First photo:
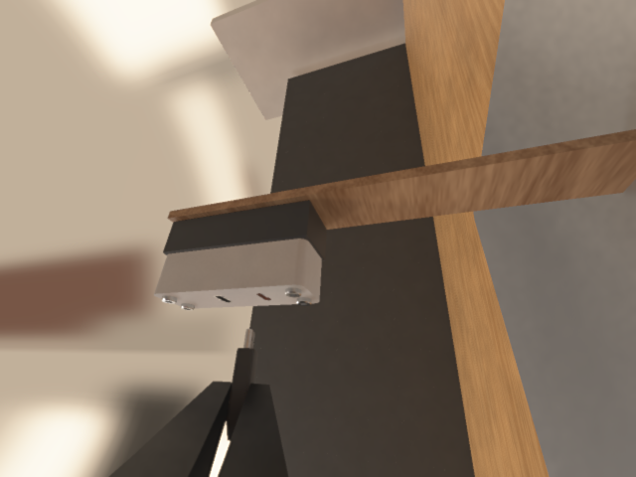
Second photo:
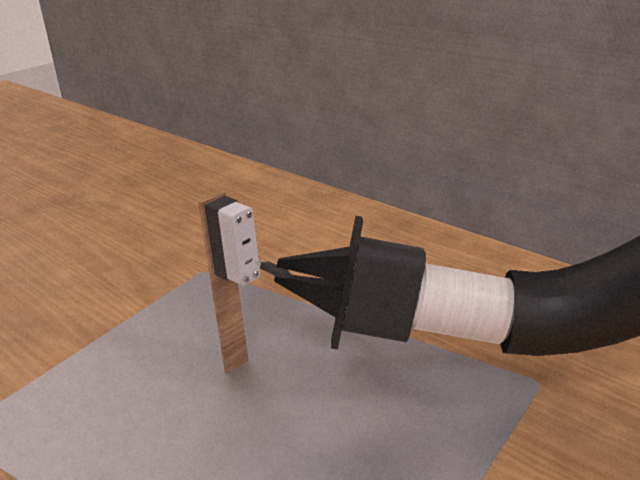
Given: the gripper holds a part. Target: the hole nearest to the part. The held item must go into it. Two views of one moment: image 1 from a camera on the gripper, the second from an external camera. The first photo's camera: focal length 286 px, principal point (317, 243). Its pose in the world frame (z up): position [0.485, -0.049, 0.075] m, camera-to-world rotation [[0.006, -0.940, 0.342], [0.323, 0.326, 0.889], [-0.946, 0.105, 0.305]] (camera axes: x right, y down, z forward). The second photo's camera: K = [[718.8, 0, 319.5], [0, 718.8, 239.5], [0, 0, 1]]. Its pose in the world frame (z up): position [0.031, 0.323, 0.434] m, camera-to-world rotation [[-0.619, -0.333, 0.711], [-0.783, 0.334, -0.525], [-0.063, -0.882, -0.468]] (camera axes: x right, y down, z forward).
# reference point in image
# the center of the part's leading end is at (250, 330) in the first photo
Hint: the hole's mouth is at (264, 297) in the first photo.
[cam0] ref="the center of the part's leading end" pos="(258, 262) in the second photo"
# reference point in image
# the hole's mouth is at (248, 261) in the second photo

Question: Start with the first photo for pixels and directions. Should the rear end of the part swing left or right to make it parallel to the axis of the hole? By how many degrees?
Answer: 1° left
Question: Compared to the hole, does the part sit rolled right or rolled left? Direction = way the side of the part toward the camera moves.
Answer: right
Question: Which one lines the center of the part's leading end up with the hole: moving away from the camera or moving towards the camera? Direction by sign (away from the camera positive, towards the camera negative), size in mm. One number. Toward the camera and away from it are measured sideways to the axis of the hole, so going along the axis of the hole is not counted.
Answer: -1.7
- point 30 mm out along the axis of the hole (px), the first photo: (251, 379)
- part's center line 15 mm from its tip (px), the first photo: (244, 373)
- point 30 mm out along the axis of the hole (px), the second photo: (272, 272)
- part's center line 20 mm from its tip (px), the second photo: (275, 270)
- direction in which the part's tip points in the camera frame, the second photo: [-0.73, -0.30, 0.61]
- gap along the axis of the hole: 13.3 mm
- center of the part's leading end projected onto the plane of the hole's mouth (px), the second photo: (248, 257)
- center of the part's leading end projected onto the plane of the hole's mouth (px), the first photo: (256, 297)
